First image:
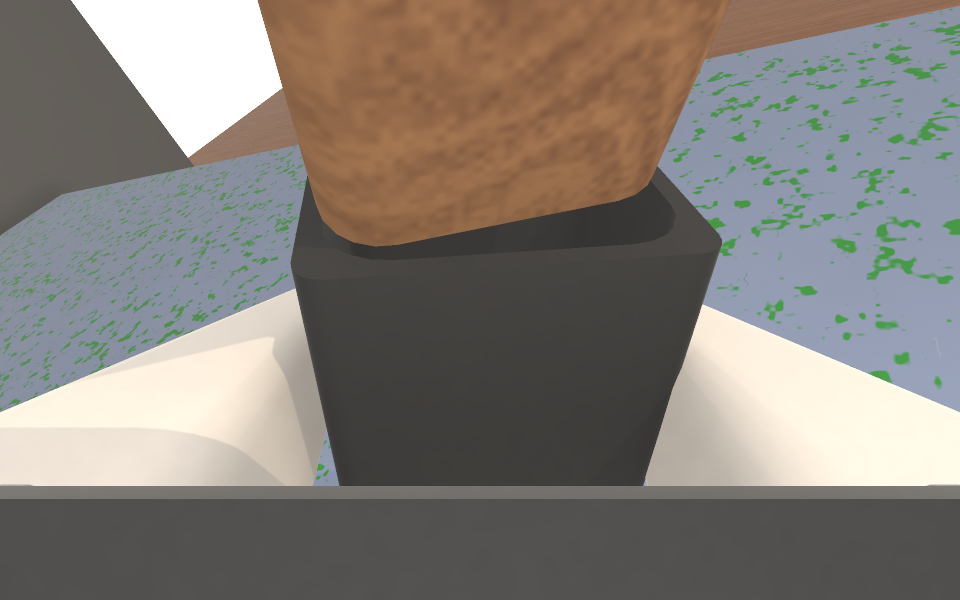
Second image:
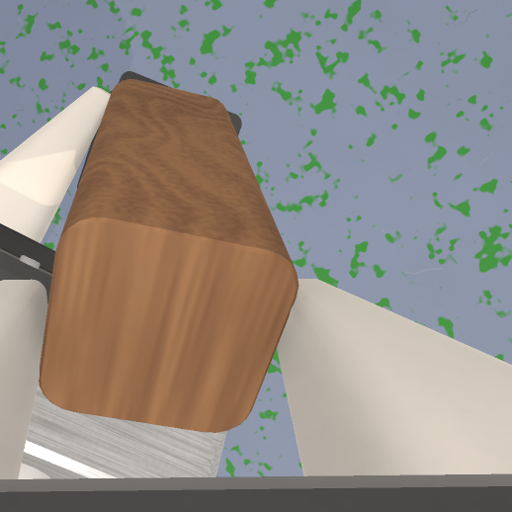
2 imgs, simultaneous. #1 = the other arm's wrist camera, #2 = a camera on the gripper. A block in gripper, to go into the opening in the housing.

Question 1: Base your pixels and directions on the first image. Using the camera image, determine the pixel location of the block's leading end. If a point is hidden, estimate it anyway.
(462, 103)
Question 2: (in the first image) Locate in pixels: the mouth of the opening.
(486, 167)
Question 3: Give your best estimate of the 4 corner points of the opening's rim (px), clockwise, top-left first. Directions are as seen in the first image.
(335, 116), (589, 108), (700, 239), (316, 265)
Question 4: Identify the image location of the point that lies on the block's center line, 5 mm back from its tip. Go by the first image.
(464, 53)
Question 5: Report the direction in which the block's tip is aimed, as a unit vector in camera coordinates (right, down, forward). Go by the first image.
[-0.06, 0.51, 0.86]
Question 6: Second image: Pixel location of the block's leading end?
(161, 147)
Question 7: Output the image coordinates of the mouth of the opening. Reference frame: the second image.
(163, 156)
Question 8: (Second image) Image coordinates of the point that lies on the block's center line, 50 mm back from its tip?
(161, 235)
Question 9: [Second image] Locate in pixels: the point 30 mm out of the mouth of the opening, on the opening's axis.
(186, 150)
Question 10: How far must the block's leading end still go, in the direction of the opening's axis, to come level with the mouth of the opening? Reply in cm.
0.56 cm
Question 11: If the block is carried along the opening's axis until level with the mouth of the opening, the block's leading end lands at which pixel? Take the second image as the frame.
(157, 148)
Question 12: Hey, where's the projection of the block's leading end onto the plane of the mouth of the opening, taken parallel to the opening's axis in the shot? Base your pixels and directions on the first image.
(462, 162)
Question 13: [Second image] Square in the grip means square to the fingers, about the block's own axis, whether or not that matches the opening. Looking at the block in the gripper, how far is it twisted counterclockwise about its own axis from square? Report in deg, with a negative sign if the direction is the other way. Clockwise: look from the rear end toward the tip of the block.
-12
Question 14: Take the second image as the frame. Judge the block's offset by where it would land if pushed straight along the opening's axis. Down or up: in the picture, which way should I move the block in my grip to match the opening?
down
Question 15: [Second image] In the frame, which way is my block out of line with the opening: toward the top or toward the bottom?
top
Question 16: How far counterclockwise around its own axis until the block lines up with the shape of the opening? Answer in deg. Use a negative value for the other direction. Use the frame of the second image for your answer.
-9
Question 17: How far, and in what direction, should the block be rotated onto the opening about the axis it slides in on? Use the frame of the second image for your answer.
9 degrees clockwise
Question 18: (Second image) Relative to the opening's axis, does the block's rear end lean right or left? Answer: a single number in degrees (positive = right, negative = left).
-8
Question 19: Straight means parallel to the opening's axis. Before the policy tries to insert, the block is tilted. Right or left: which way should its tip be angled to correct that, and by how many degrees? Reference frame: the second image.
Left, 8 degrees
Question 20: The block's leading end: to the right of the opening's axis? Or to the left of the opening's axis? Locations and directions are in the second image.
left
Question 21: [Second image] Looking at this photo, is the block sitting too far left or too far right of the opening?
It's sitting too far left.
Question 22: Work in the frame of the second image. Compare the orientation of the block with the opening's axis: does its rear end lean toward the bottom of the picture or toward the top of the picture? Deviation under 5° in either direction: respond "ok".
down
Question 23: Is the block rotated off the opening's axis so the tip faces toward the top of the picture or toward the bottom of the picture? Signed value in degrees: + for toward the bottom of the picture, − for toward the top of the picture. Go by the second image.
-20
